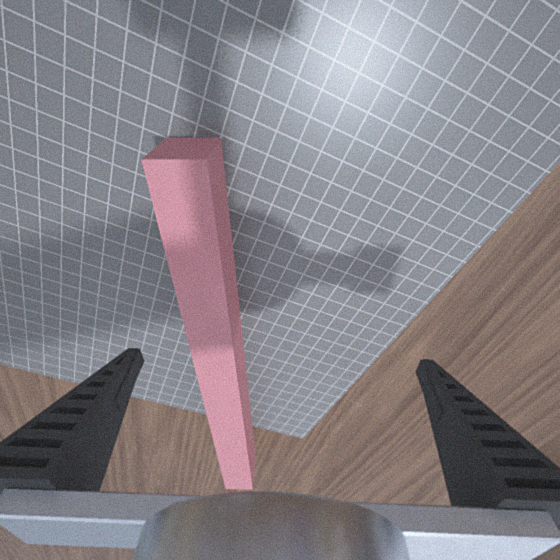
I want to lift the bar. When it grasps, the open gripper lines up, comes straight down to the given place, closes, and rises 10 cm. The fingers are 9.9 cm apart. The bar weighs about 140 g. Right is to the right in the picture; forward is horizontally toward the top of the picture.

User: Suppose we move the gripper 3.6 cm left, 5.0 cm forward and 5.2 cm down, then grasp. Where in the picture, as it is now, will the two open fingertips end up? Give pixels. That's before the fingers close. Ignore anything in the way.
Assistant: (68, 166) and (317, 175)

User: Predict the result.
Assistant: It's held firmly, and lifts cleanly.

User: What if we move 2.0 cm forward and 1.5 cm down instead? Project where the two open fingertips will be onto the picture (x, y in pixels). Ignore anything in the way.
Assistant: (143, 286) and (419, 297)

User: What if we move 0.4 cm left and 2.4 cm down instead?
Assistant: (154, 309) and (391, 318)
